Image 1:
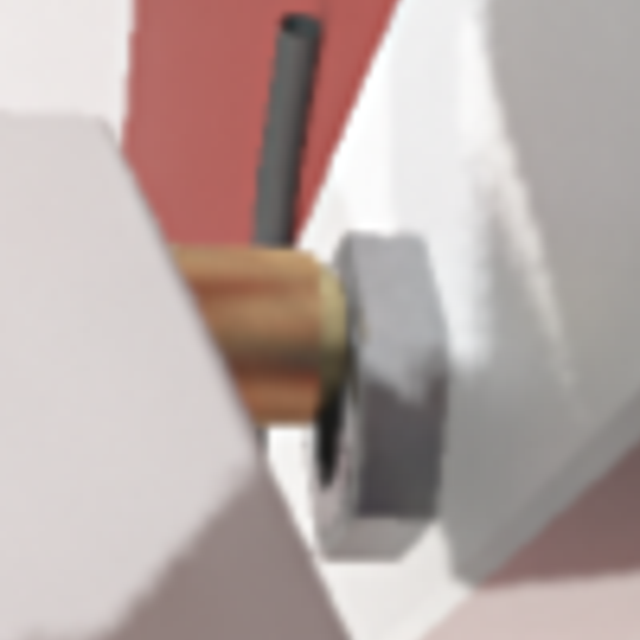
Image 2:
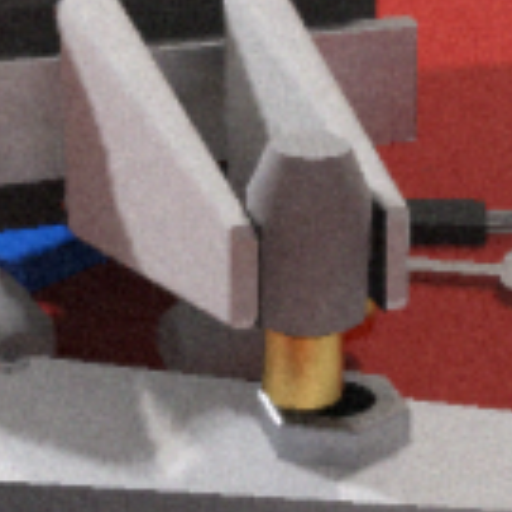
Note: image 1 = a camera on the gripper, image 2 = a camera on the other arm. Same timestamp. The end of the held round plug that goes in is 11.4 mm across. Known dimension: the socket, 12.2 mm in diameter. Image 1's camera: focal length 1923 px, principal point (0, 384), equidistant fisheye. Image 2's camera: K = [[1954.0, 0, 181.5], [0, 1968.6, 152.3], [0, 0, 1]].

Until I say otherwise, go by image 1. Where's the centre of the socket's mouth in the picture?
(329, 398)
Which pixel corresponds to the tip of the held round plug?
(336, 340)
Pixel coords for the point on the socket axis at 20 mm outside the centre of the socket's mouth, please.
(24, 386)
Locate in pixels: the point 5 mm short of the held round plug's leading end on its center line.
(258, 337)
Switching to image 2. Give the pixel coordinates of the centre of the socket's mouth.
(334, 398)
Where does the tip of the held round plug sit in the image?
(301, 400)
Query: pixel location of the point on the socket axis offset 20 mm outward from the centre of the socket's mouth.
(334, 266)
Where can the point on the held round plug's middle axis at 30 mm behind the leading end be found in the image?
(308, 201)
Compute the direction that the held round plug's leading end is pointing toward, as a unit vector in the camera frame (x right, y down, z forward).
[-0.01, 0.94, 0.33]
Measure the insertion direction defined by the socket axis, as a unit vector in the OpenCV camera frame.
[0.02, 0.95, 0.32]
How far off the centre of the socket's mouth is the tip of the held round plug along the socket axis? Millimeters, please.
0.3 mm
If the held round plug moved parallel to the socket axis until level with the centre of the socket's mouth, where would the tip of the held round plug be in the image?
(301, 402)
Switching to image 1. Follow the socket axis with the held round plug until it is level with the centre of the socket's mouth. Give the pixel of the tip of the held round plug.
(340, 340)
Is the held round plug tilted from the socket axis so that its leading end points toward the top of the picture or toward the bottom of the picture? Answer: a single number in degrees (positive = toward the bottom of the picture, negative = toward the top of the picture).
-0.4
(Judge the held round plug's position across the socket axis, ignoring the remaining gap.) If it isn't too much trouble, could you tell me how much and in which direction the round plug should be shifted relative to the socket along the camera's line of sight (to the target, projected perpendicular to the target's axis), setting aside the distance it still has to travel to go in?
3.1 mm away from the camera
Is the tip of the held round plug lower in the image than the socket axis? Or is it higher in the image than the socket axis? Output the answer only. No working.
higher
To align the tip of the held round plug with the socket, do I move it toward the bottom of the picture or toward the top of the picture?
down
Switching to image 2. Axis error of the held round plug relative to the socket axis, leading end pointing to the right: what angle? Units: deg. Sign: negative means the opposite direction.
-2.0
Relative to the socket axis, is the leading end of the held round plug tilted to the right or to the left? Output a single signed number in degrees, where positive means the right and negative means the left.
-2.0
